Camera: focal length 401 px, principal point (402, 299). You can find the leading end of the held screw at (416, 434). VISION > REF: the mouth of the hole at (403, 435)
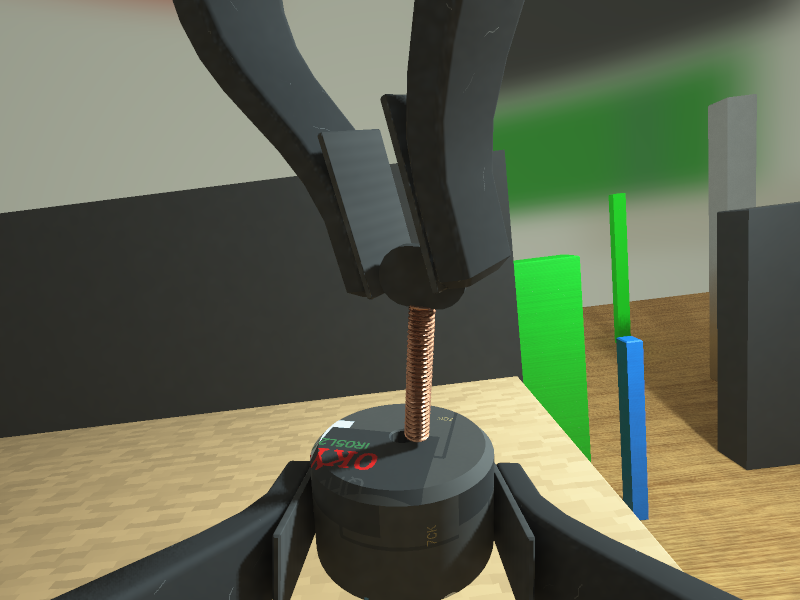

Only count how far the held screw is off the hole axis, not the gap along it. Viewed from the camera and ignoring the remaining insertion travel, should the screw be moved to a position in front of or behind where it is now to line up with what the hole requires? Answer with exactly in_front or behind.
behind
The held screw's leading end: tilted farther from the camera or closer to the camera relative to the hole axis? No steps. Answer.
Farther
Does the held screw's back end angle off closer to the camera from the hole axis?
Yes
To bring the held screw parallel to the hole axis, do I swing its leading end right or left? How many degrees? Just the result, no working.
Right, 3°
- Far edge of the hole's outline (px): (403, 429)
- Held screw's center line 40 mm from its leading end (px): (423, 271)
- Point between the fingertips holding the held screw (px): (425, 283)
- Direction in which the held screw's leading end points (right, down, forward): [-0.02, 0.95, 0.32]
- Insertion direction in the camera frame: [0.03, 0.99, 0.16]
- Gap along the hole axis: 2 mm
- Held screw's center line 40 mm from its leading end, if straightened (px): (411, 266)
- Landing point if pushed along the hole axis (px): (416, 442)
